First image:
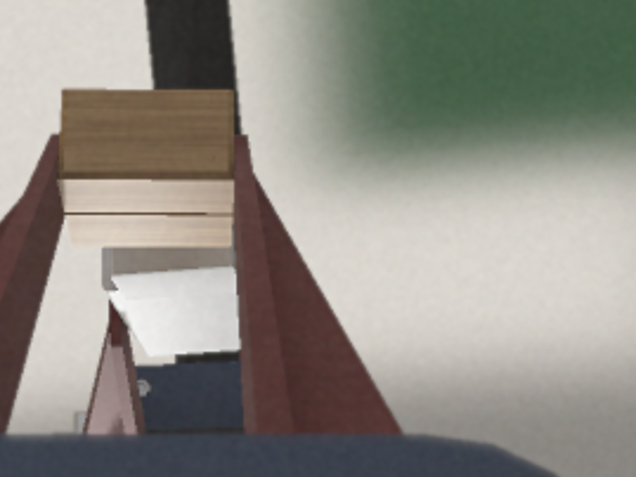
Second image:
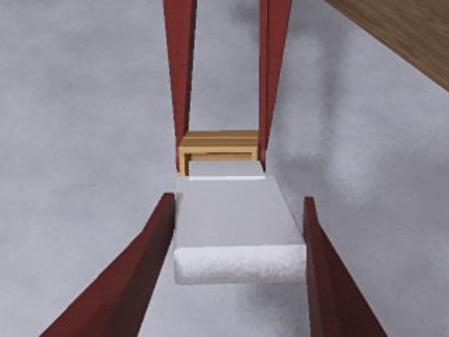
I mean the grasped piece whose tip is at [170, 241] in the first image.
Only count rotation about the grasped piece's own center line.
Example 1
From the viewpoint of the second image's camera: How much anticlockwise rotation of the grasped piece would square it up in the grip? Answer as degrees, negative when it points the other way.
0

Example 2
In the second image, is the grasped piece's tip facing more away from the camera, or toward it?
away

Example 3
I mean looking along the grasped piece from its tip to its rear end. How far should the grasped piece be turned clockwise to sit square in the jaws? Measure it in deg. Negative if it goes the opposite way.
0
